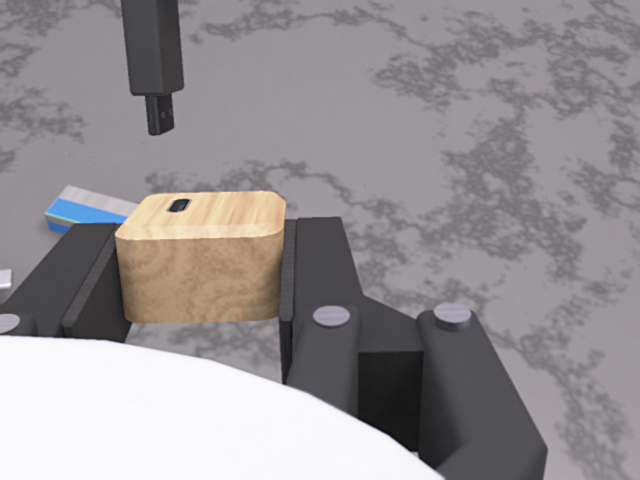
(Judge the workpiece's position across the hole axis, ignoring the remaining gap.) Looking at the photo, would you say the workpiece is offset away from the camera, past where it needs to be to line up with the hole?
Yes
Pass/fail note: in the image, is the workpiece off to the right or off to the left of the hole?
Off to the left
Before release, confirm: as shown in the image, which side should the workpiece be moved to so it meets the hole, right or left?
Right
